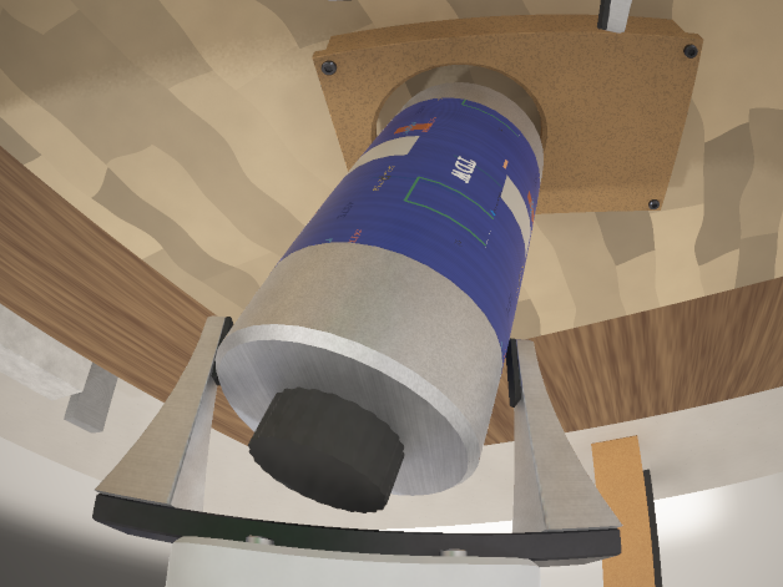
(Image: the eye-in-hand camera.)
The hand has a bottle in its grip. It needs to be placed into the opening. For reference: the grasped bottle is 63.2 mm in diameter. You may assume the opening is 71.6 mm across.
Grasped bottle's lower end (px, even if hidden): [465, 153]
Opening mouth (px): [459, 140]
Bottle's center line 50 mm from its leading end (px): [434, 221]
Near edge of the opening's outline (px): [451, 67]
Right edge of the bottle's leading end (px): [538, 157]
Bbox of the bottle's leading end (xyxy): [396, 86, 538, 214]
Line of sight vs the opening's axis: 35.6°
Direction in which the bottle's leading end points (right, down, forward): [0.31, -0.72, 0.62]
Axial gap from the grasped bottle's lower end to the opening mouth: 12 mm
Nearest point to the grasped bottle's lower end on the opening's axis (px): [461, 157]
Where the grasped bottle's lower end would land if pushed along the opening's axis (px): [464, 136]

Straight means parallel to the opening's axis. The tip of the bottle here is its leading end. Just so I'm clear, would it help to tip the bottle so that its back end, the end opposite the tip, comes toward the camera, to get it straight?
No

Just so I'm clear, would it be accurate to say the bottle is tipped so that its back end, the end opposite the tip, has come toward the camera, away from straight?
Yes

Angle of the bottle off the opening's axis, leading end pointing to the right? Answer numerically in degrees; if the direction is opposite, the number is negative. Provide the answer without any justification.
14.5

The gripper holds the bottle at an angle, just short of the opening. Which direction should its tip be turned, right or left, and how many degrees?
Left, 14.5 degrees

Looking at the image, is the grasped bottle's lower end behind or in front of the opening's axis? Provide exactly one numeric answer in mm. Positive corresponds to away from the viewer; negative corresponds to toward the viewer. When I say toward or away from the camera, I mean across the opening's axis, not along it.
-2
